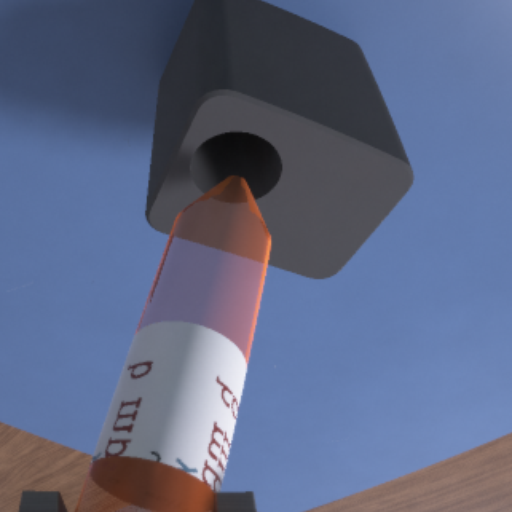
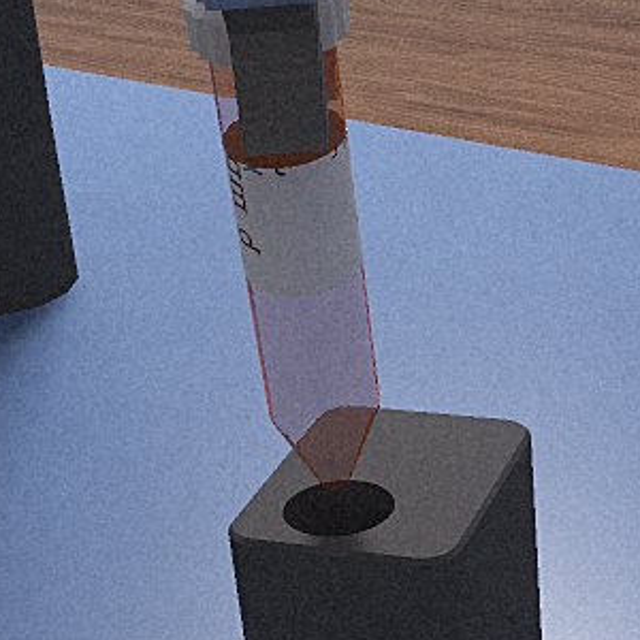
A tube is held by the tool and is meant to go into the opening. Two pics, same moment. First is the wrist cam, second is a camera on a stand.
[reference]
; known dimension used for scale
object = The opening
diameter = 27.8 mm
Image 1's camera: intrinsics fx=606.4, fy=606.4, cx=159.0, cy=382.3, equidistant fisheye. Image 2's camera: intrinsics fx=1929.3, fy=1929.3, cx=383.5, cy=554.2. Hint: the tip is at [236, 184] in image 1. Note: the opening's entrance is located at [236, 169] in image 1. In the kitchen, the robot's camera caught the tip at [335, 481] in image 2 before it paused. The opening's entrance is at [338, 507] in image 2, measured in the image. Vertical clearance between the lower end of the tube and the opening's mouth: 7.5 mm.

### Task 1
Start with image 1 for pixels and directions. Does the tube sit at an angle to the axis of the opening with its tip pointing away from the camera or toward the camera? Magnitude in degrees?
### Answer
Away, 2°
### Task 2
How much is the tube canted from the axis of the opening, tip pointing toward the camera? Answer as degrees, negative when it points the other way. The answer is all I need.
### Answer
-2
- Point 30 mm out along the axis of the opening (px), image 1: [240, 237]
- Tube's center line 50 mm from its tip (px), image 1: [201, 312]
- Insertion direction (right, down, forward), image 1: [0.05, -0.85, 0.53]
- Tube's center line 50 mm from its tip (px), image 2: [310, 313]
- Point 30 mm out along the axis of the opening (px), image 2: [326, 398]
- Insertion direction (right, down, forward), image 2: [0.09, 0.85, 0.51]
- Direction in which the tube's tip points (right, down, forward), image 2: [0.09, 0.73, 0.67]
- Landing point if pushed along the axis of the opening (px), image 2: [338, 508]
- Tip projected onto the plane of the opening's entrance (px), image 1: [235, 168]
